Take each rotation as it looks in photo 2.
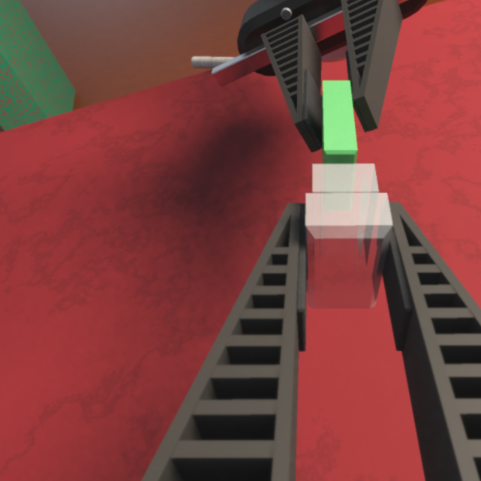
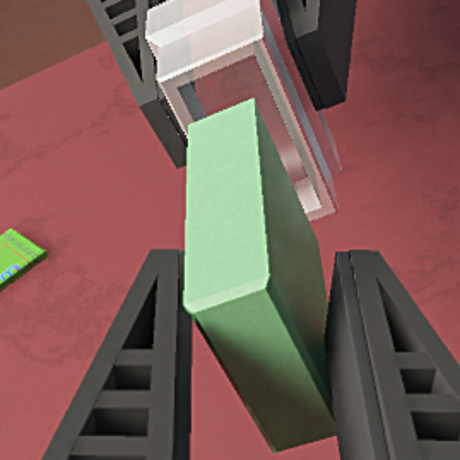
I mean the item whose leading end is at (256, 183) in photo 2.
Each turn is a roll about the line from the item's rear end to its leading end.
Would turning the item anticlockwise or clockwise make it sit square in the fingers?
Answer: Clockwise
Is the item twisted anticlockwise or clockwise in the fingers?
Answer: Anticlockwise
